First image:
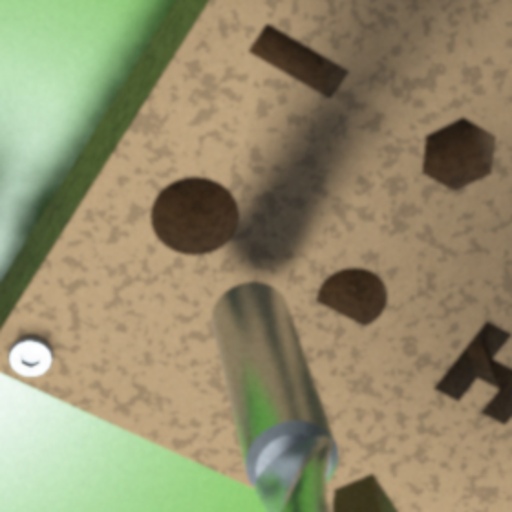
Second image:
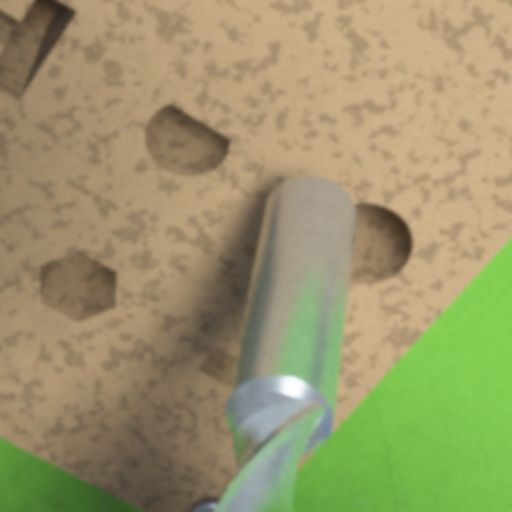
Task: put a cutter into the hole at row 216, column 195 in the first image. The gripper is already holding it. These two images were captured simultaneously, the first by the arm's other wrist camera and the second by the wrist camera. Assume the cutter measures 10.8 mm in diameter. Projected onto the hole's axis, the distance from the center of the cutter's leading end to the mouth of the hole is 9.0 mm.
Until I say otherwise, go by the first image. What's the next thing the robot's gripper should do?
Swing the cutter's tail end 5° to the left and 3° further from the camera, pivoting on its leading end. Move the cutter 6.5 mm to the left and 11.0 mm nearer to the camera. Then guide it straight in.

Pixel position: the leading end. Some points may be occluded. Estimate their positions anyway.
(249, 313)

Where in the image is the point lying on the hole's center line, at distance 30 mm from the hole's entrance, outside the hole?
(199, 329)

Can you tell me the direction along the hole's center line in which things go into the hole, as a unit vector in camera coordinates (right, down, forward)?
[-0.10, -0.45, 0.89]

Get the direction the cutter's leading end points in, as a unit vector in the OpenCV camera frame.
[-0.18, -0.39, 0.90]

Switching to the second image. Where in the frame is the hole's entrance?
(364, 244)

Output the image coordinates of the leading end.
(312, 208)

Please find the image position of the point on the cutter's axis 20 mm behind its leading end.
(295, 314)

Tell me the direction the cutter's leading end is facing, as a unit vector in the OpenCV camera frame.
[0.12, -0.57, 0.81]

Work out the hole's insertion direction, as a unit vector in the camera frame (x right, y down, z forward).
[0.04, -0.53, 0.85]

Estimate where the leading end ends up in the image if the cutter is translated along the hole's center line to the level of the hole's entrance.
(312, 170)

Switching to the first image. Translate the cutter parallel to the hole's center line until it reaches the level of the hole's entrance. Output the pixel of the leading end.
(246, 280)

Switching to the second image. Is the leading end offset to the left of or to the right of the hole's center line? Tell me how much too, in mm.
6.4 mm left

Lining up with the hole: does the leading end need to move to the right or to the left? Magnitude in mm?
6.4 mm right

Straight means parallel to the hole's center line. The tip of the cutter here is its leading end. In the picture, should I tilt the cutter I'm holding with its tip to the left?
Yes

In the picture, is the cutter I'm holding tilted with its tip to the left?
No
